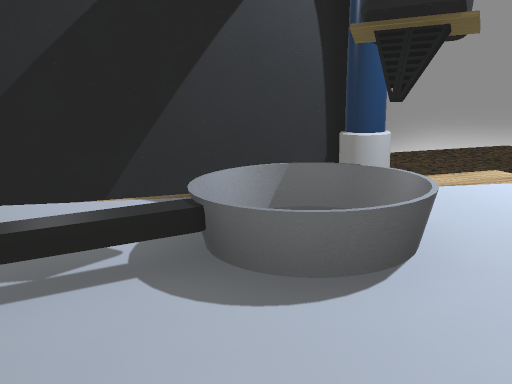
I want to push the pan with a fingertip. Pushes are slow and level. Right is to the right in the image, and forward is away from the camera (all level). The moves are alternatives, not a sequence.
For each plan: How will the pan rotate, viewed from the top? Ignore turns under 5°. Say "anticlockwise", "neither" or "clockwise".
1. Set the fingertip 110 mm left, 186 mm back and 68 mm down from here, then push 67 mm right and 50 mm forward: anticlockwise
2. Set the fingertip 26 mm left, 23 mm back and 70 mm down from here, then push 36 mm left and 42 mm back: neither
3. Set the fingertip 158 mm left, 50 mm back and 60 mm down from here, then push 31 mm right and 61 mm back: anticlockwise
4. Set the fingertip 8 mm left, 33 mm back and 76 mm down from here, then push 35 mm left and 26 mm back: neither
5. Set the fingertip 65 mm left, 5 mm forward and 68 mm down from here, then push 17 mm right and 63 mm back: clockwise
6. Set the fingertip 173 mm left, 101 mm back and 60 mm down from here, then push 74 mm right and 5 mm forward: neither
